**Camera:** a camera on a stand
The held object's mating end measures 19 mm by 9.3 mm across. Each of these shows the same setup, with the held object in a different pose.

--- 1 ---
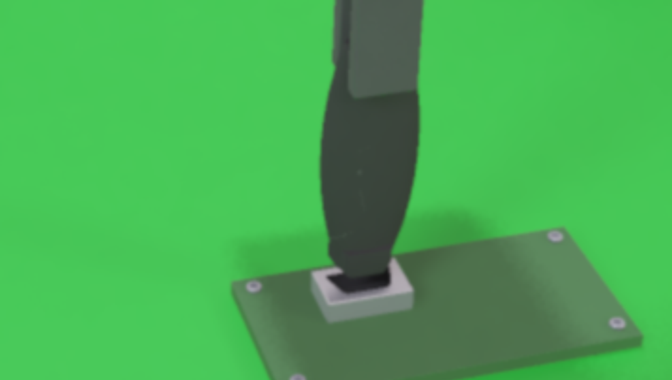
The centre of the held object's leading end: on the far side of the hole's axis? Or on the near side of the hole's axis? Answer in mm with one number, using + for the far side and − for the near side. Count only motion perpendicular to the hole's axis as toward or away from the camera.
0
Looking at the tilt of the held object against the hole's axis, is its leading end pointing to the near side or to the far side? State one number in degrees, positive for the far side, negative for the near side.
0
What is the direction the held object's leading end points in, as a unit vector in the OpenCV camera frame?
[-0.01, 0.87, 0.48]

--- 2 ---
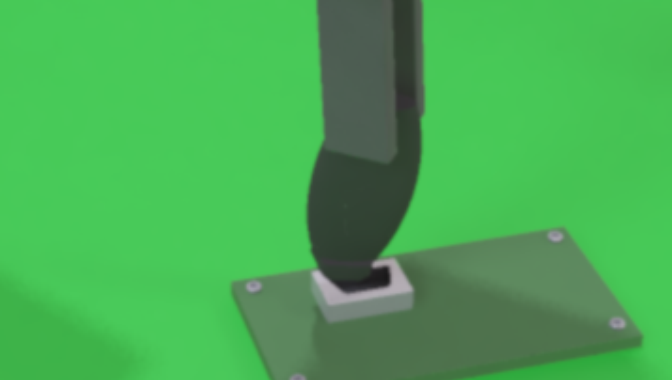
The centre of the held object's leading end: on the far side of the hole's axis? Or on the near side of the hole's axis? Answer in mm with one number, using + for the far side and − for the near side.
-4
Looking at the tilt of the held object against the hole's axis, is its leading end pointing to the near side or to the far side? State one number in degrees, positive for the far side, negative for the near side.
18
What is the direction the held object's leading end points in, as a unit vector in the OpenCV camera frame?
[-0.09, 0.67, 0.74]

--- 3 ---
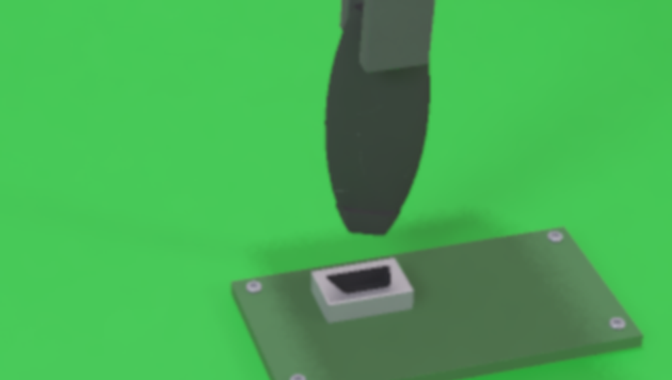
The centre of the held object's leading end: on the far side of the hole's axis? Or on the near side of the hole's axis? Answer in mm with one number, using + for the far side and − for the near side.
12
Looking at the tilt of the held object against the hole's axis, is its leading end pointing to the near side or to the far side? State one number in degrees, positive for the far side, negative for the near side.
4
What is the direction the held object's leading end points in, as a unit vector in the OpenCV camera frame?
[-0.02, 0.84, 0.55]

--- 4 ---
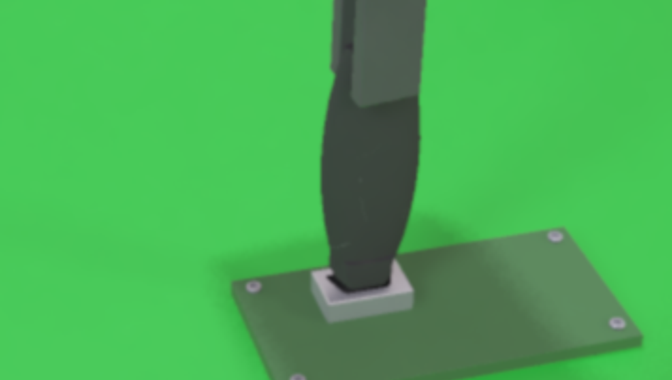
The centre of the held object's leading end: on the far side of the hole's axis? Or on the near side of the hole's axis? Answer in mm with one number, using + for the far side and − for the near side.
-2
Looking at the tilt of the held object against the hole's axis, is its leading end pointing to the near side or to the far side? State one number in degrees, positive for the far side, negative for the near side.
-3
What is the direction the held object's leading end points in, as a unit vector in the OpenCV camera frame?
[-0.01, 0.90, 0.44]

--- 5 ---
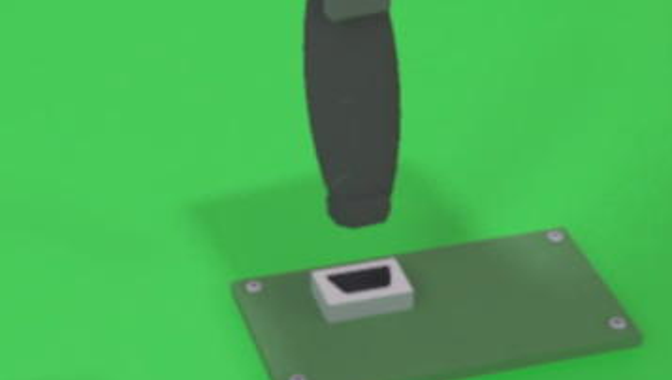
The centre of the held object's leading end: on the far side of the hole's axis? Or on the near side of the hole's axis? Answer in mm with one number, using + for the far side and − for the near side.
0
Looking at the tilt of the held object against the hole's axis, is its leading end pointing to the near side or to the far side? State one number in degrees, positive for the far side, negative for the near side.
-19
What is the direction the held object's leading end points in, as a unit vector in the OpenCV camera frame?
[0.10, 0.98, 0.16]

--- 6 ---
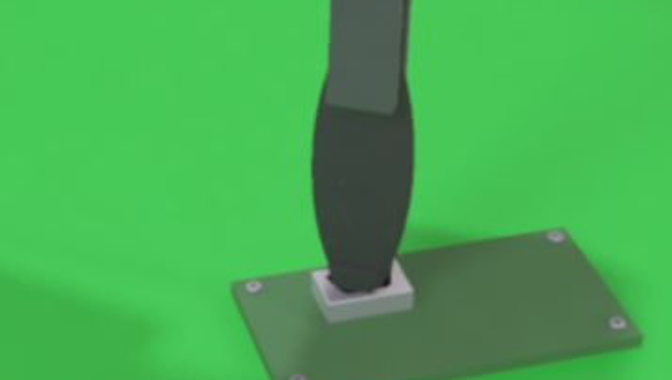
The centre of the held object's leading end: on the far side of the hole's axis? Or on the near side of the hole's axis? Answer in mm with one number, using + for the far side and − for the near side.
-4
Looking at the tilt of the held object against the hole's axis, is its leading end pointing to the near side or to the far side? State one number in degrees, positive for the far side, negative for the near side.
0
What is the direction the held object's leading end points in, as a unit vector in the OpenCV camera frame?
[-0.01, 0.87, 0.48]

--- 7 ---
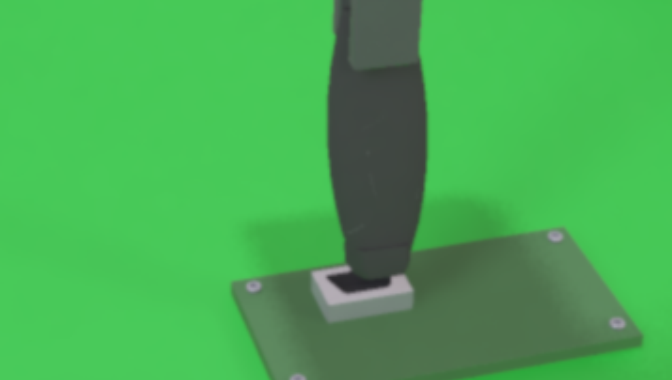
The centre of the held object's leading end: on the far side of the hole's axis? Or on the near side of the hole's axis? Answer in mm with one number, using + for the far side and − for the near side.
-12
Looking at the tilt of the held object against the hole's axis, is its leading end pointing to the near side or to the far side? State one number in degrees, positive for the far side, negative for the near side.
-17
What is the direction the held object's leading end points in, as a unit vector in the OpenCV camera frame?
[0.05, 0.98, 0.21]

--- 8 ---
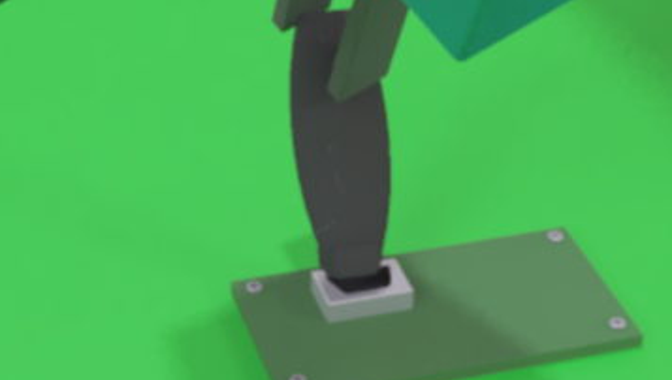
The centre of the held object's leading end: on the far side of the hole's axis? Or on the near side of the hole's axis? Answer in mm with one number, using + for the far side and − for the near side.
0
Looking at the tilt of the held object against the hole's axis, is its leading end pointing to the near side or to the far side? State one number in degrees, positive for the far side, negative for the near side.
-30
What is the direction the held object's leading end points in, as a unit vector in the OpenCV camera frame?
[0.11, 0.99, -0.03]
